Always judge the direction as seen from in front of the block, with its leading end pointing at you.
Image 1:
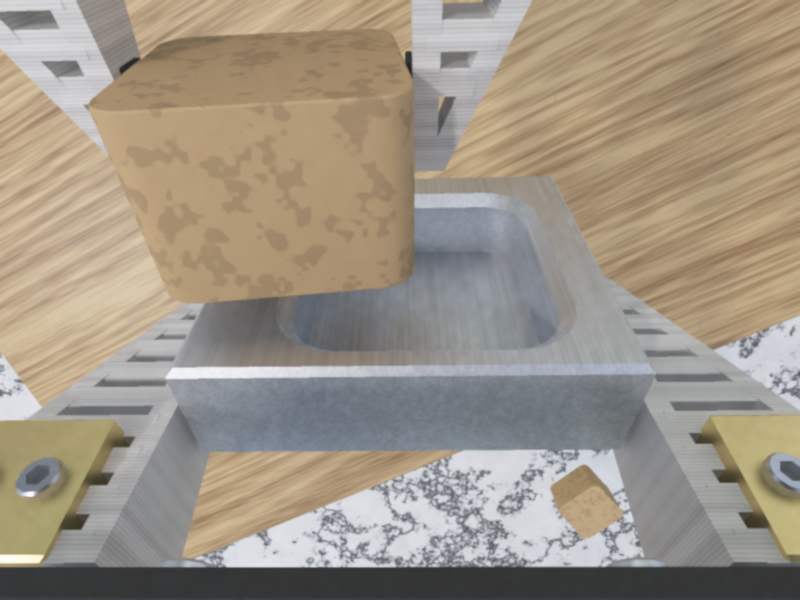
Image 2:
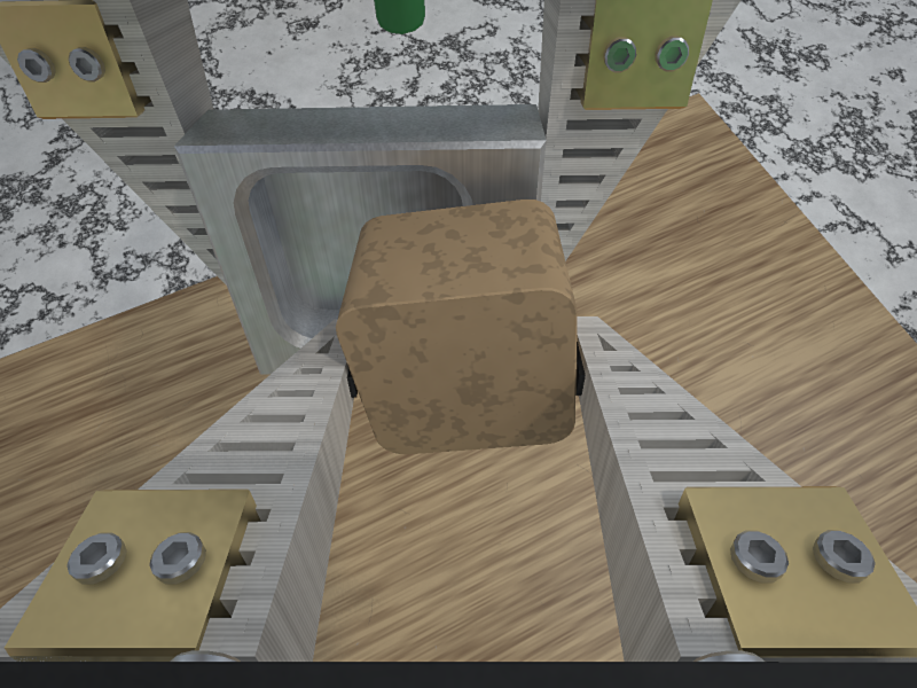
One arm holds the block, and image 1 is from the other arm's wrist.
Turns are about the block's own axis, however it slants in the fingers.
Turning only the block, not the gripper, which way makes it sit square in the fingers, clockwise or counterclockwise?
Counterclockwise
